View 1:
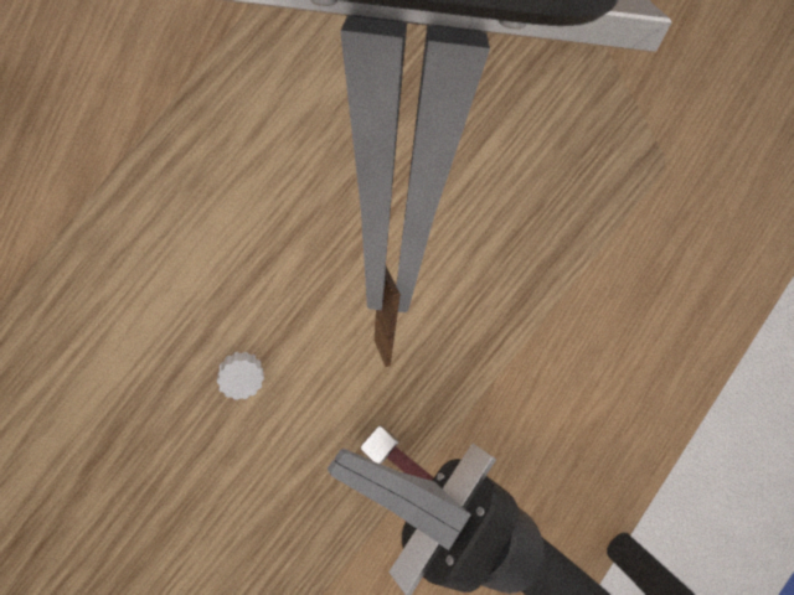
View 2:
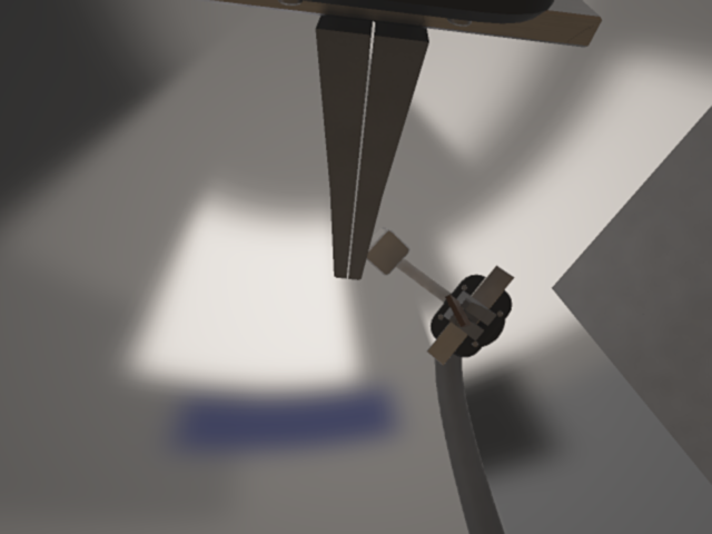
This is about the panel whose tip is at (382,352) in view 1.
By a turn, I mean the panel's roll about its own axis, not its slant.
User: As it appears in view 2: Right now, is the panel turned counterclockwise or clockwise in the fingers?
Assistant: Clockwise

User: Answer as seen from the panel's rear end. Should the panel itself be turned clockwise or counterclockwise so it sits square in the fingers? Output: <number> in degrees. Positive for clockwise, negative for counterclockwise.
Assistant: +25

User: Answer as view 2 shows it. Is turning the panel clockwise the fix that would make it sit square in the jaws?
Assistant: No

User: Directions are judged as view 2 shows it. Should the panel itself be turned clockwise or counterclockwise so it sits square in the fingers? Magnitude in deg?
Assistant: Counterclockwise, 25°
